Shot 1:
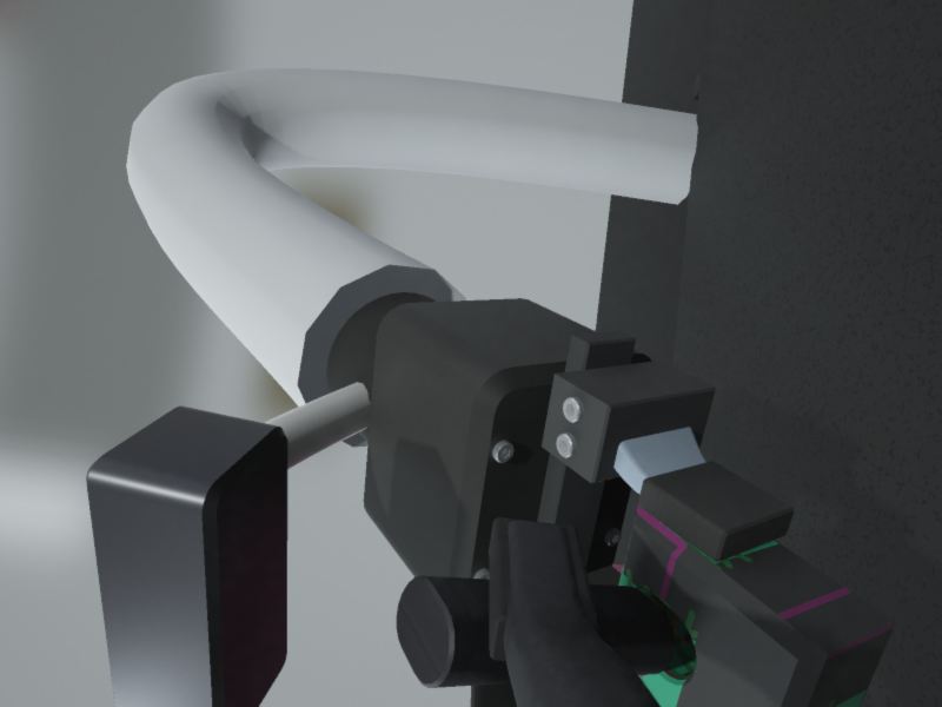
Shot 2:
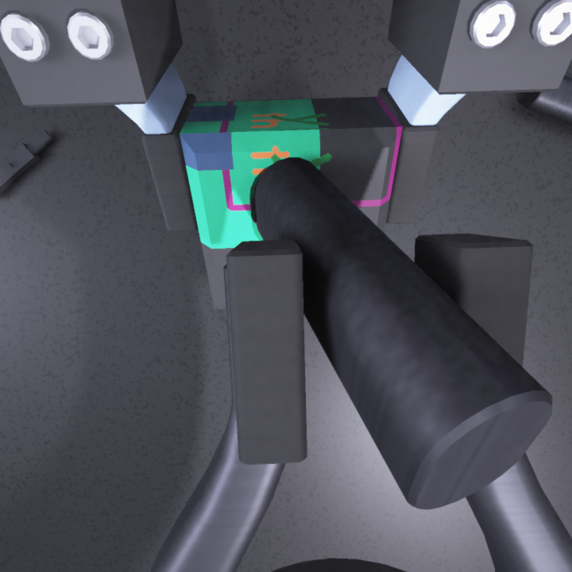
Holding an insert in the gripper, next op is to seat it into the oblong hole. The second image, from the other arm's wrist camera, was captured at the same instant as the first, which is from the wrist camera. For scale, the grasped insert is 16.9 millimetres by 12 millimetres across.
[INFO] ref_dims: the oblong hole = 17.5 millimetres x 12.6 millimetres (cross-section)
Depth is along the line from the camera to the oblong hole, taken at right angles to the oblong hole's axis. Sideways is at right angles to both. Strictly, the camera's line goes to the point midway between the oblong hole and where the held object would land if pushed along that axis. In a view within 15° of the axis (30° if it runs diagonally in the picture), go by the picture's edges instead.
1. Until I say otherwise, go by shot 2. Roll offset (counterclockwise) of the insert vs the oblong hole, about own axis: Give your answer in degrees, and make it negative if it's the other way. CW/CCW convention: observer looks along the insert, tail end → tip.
0
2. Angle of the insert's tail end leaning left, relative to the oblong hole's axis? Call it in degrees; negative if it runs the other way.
-17
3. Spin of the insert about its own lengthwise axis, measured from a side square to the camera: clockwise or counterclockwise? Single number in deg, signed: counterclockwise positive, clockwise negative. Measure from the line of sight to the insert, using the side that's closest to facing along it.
-31
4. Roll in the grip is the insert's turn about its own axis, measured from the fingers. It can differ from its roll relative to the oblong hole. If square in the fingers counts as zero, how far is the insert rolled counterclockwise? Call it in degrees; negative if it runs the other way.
0
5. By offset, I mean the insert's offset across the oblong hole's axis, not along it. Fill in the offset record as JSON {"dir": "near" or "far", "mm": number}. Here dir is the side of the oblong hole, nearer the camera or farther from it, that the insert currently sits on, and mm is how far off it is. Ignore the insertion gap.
{"dir": "near", "mm": 2.4}
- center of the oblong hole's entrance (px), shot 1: (657, 634)
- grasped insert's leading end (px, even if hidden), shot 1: (640, 628)
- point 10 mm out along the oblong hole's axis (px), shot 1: (615, 649)
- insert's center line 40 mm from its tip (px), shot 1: (467, 629)
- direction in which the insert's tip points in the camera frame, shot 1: [0.81, 0.23, 0.54]
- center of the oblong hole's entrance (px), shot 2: (288, 210)
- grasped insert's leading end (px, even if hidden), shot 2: (288, 204)
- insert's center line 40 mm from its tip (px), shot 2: (421, 382)
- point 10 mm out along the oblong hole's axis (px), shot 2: (291, 241)
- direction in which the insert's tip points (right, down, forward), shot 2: [-0.32, -0.60, 0.74]
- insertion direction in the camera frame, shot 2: [-0.03, -0.65, 0.76]
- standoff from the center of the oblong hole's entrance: 1.8 mm
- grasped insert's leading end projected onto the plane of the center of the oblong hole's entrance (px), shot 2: (288, 198)
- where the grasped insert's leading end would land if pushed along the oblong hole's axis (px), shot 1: (648, 626)
